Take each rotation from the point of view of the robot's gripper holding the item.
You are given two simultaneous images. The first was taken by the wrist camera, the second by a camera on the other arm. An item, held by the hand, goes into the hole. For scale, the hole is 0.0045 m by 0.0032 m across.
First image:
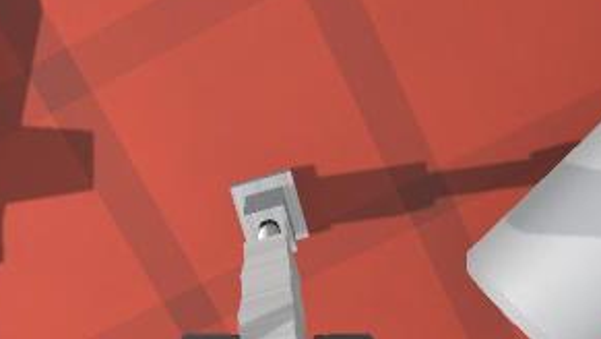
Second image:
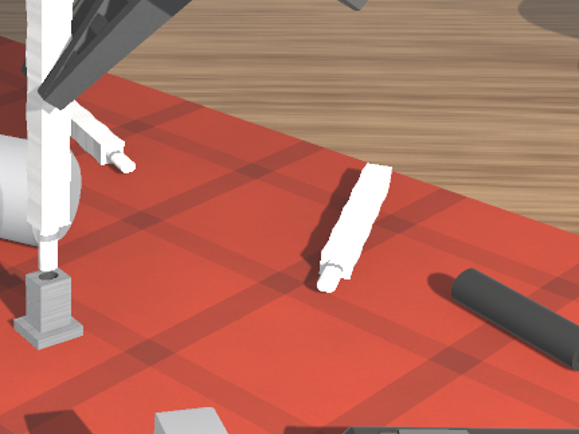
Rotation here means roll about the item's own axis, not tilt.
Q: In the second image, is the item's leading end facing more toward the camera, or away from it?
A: away
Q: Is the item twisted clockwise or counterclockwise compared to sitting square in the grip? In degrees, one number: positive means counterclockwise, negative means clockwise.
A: 16
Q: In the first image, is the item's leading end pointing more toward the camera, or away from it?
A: away
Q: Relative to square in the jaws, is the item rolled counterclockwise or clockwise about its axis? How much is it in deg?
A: counterclockwise, 16°
